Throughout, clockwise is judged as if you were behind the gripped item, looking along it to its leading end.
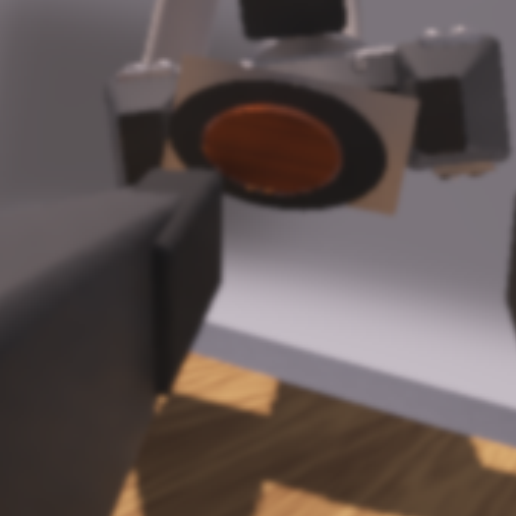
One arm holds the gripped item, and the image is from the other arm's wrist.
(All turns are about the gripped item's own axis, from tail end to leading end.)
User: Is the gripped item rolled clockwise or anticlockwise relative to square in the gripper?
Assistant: Anticlockwise
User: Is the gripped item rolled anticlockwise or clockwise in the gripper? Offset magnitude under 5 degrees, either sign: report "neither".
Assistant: Anticlockwise
